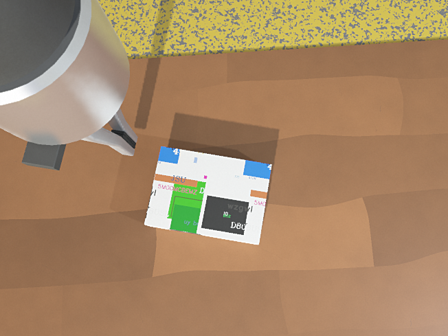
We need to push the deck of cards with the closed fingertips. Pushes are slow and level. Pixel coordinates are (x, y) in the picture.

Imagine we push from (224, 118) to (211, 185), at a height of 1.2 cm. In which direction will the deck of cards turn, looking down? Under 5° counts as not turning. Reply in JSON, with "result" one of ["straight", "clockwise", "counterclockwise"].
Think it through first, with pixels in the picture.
In the picture, it goes mostly down.
The center of mass is at (210, 196).
The push's line passes through the center of mass.
Pushing down, through the center of mass, slides it with almost no turn.
Answer: {"result": "straight"}
